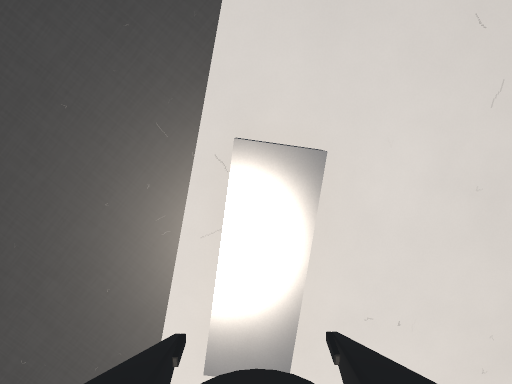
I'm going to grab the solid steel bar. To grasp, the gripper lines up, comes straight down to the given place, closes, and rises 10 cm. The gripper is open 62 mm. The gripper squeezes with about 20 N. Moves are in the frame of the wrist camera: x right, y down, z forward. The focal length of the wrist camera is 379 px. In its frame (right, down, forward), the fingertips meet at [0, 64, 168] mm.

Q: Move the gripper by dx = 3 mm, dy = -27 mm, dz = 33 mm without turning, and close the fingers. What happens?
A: It's held firmly, and lifts cleanly.
